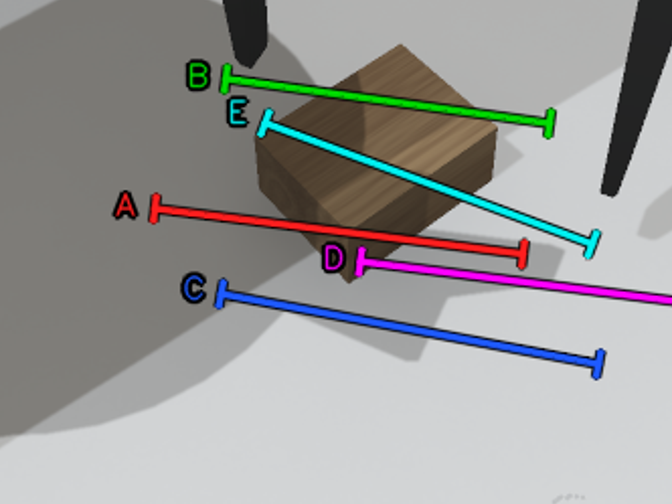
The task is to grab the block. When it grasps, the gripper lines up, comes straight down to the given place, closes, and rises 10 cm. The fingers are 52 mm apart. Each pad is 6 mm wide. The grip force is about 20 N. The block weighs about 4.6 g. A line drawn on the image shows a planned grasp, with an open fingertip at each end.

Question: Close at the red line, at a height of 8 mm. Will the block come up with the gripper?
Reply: No
